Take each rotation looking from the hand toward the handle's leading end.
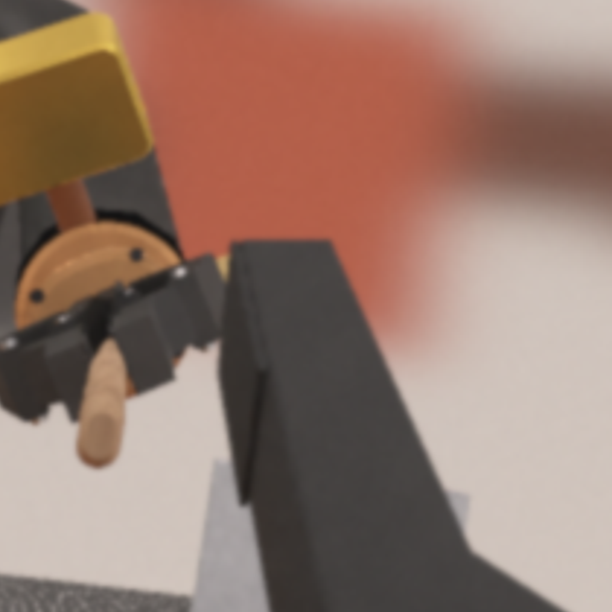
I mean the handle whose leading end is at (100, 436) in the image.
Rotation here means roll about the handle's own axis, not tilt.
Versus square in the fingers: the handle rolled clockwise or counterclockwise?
counterclockwise
